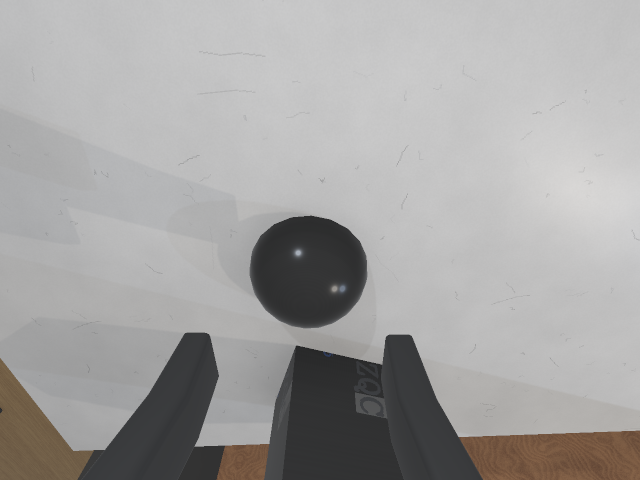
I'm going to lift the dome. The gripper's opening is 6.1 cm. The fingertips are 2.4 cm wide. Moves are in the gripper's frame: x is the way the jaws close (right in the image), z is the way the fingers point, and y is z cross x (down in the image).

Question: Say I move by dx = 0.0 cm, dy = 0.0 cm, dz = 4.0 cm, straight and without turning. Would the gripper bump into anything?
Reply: No.
